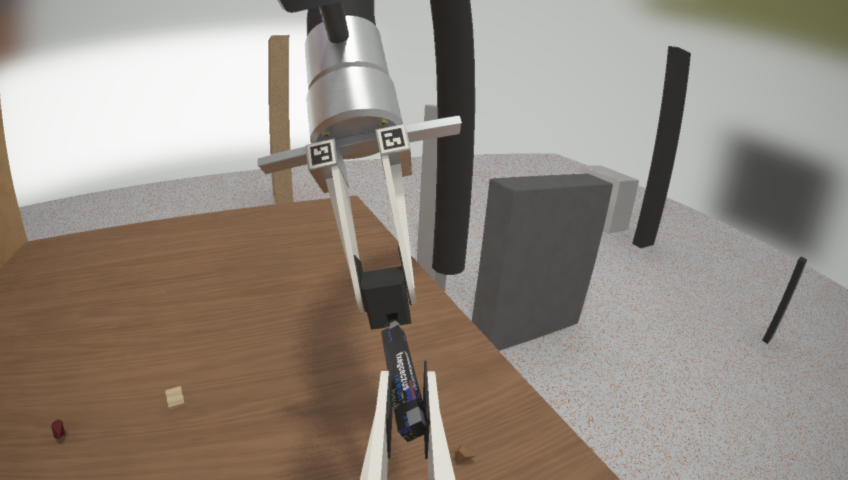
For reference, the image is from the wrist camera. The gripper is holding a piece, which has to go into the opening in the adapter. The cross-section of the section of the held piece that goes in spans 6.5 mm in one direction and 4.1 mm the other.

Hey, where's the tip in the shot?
(391, 322)
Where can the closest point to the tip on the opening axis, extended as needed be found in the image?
(392, 328)
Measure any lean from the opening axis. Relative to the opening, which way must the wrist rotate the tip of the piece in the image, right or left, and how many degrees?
Right, 4 degrees
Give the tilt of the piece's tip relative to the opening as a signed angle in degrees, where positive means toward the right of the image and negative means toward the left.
-4°
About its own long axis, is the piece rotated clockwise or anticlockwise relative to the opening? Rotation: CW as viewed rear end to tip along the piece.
Anticlockwise
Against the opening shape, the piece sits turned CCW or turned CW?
CCW
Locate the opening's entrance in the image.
(392, 316)
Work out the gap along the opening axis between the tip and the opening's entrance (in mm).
11.0
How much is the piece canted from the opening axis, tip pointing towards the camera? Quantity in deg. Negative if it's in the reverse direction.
-1
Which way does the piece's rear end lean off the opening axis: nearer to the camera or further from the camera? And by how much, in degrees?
1° nearer
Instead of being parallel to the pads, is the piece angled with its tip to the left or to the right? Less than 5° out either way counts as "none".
Left
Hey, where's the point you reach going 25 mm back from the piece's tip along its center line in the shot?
(396, 351)
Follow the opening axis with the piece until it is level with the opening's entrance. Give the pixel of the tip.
(390, 310)
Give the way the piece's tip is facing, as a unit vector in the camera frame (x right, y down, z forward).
[-0.18, -0.33, 0.93]
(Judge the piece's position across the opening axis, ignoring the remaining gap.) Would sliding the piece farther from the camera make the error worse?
No
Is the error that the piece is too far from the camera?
No
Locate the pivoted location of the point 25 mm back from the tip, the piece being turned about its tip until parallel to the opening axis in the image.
(392, 352)
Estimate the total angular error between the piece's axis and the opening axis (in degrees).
5
